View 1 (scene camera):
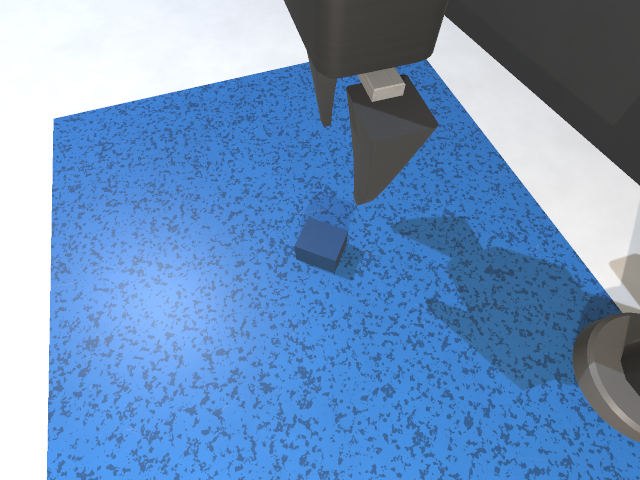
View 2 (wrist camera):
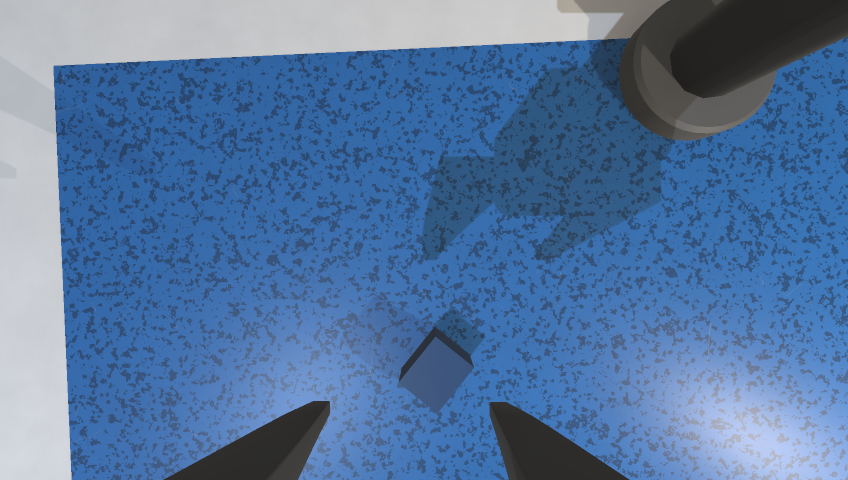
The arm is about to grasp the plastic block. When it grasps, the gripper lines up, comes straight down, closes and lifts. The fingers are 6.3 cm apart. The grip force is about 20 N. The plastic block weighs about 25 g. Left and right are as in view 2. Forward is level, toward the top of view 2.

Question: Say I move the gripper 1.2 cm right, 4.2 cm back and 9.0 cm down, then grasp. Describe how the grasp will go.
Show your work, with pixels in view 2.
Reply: Open fingertips: [386, 405] and [484, 406]
Their height above the table: 1.4 cm
Way in: clear.
The fingers overlap it by 1.2 cm from their tips.
They meet a corner or a slope.
That's too steep for friction to hold.
Answer: It slips out as the fingers close.

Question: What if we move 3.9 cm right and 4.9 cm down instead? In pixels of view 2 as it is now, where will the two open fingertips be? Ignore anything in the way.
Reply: [427, 363] and [546, 364]

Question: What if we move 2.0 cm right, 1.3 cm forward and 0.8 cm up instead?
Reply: [376, 384] and [546, 384]

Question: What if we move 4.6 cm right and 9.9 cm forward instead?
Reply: [447, 156] and [608, 155]
